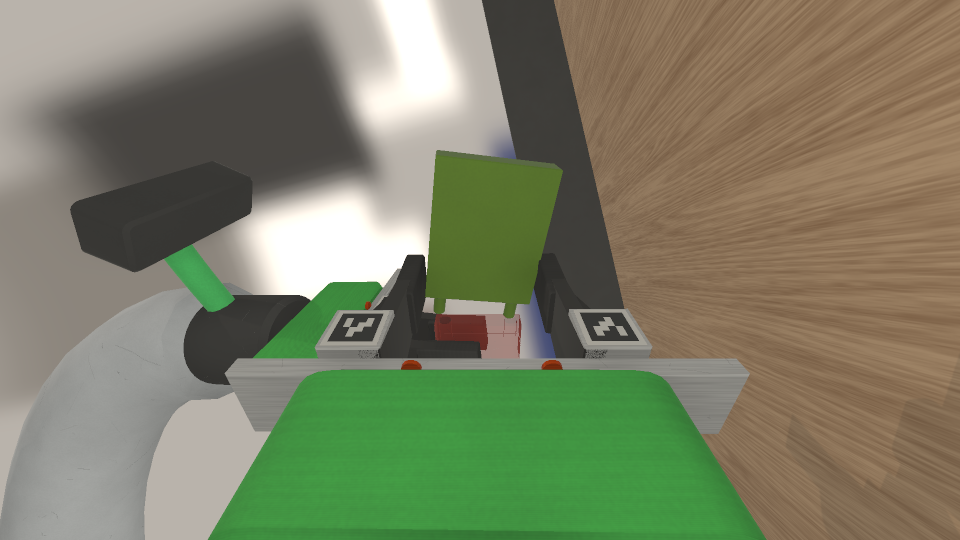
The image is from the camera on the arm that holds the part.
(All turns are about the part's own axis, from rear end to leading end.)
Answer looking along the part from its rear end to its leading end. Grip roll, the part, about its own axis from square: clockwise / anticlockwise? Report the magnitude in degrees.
anticlockwise, 5°

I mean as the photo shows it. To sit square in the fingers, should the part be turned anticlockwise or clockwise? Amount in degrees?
clockwise, 5°

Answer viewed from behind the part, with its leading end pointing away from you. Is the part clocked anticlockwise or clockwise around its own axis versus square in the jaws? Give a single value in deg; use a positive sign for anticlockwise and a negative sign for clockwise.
5
